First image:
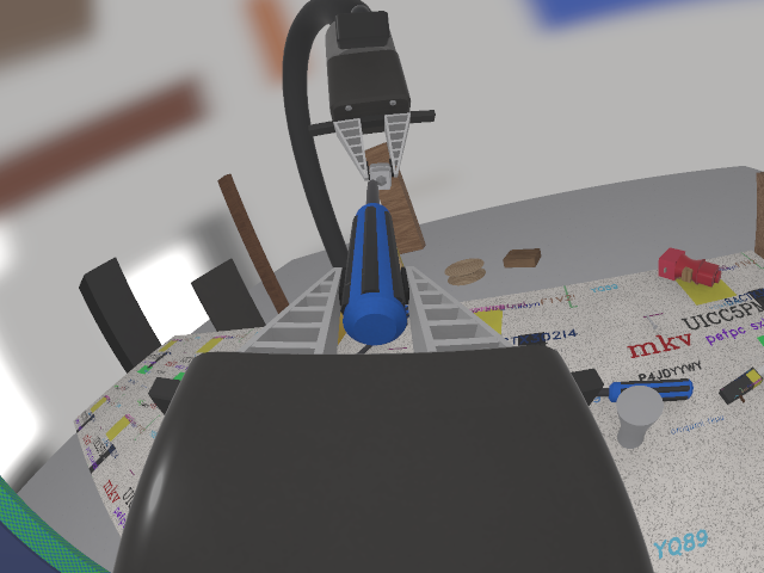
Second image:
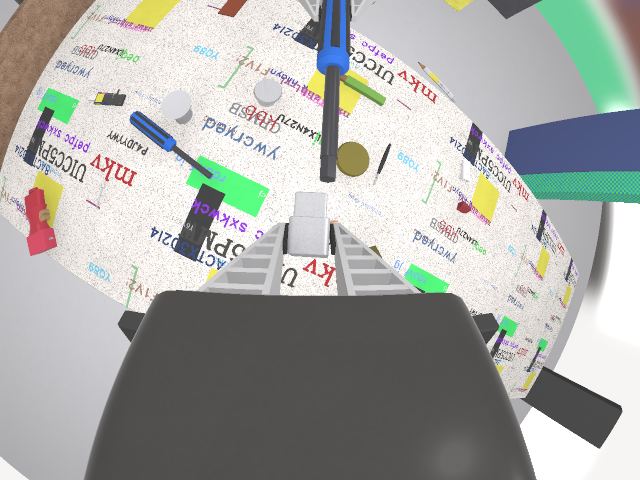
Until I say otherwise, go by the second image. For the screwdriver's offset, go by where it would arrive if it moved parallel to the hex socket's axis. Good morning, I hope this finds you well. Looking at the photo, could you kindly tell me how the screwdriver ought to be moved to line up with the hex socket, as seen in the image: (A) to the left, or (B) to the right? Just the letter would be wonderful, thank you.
A

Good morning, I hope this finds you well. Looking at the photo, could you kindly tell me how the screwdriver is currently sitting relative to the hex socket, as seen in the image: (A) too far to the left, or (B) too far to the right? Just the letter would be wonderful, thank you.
B
